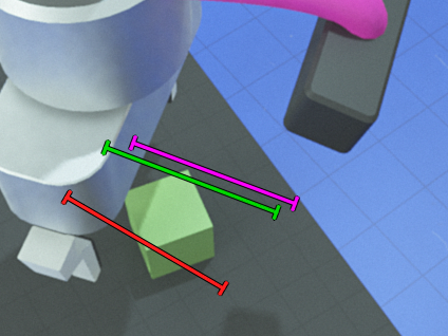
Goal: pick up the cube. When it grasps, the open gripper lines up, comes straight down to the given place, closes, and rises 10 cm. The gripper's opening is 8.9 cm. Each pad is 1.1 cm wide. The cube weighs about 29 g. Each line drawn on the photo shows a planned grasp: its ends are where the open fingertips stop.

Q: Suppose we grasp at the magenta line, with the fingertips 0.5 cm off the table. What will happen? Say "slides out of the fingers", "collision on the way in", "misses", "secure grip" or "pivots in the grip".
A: misses
